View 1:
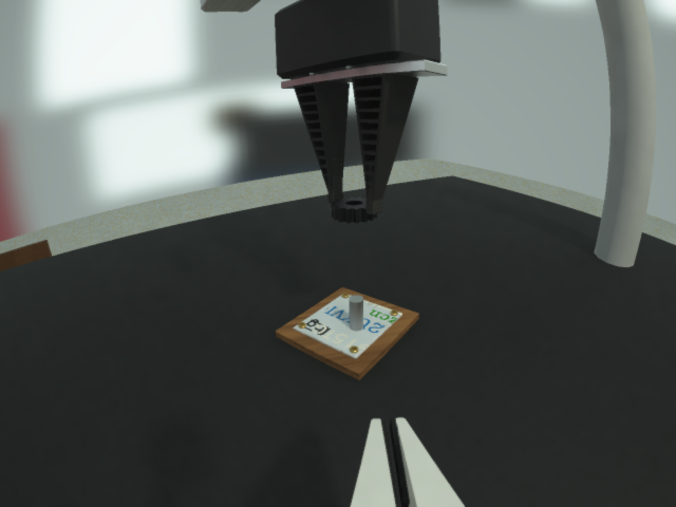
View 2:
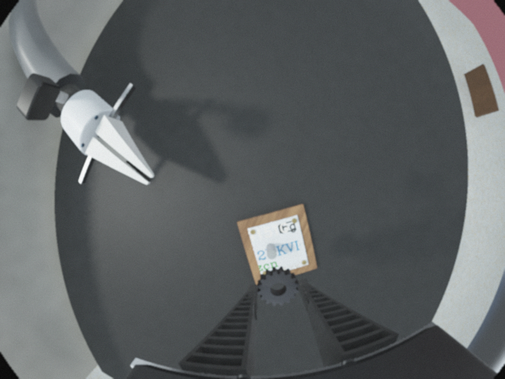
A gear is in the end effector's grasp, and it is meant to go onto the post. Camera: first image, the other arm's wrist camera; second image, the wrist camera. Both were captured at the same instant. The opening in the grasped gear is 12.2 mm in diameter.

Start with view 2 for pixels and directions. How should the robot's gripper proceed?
It's lined up and straight, so push it straight on.
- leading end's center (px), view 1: (354, 216)
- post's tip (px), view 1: (356, 298)
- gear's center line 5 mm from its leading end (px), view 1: (354, 209)
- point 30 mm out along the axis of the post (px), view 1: (355, 264)
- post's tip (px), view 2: (271, 254)
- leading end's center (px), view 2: (277, 283)
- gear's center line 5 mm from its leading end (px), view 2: (277, 286)
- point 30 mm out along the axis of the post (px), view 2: (273, 265)
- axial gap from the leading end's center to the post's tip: 67 mm
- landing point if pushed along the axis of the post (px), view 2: (271, 254)
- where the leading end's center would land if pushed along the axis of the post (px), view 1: (356, 298)
